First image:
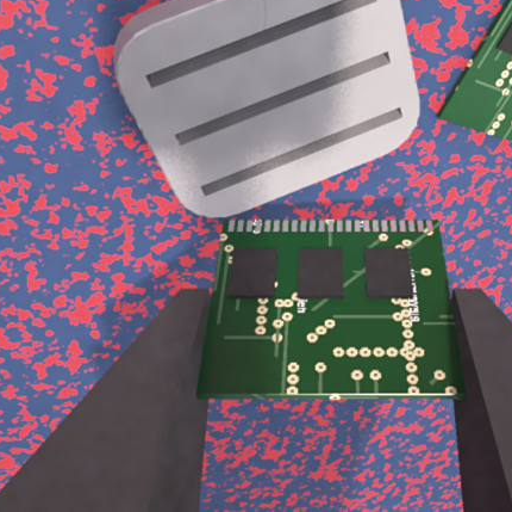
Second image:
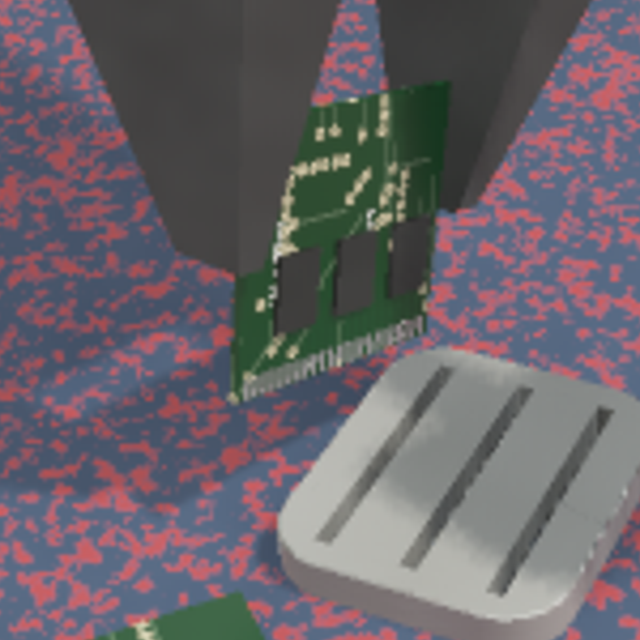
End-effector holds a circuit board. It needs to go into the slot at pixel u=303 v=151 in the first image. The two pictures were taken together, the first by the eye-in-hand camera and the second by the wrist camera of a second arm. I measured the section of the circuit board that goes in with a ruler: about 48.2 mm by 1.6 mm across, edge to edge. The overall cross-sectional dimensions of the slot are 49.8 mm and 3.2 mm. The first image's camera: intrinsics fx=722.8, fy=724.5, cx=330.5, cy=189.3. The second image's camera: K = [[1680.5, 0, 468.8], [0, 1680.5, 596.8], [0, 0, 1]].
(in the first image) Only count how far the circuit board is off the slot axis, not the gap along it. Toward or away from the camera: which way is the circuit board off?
Away from the camera

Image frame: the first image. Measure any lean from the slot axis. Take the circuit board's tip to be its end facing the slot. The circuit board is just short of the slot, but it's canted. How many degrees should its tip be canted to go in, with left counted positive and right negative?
+17°

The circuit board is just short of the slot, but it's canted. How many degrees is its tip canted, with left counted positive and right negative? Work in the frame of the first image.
-17°

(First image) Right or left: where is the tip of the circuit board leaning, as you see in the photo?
right

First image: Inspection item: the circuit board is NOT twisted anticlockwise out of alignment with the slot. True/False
True
